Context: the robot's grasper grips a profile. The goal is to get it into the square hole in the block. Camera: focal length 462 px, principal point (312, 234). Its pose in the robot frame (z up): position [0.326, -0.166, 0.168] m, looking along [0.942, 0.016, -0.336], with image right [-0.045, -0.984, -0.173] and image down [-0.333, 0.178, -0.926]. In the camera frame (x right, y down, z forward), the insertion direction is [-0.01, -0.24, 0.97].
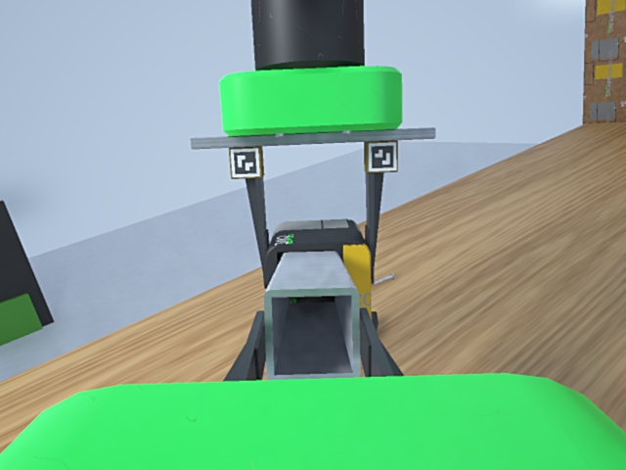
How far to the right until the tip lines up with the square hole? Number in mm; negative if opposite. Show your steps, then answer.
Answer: Tip at (311, 279), square hole at (306, 278)
Gap along the axis ≈ 2.7 mm
Pushed straight in, it lands at (311, 277)
Its miss has a component of 4.6 px to the right
Scale that way ≈ 1.84 px/mm
Offset = 4.6 / 1.84 = 2.5 mm
Answer: -2.5

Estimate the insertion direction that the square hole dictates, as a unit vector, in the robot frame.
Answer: [0.99, -0.02, -0.10]

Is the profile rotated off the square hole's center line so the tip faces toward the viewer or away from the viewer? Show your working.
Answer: If it were straight, the profile would be seen about 19° from end-on
It's seen about 10° from end-on
Its back end leans 19 - 10 = 9° toward the viewer, so its tip points away from the viewer
Answer: Away

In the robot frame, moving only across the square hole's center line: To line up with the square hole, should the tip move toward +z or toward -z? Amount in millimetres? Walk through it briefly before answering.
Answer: Move to the right ≈ -2.5 mm, along [-0.04, -0.98, -0.18]
Move away from the viewer ≈ 0.1 mm, along [-0.10, 0.19, -0.98]
z: -2.5 × -0.18 + 0.1 × -0.98 = 0.4 mm
Answer: +z, 0.4 mm

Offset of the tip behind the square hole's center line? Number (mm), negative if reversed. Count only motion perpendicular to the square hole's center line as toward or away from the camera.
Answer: -0.1
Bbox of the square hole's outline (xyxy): [276, 249, 335, 305]
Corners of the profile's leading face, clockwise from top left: (282, 252), (338, 251), (339, 306), (284, 307)
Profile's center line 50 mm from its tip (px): (311, 299)
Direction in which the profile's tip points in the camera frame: [-0.01, -0.08, 1.00]
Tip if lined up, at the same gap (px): (306, 279)
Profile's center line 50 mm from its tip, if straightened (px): (311, 318)
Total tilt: 9°
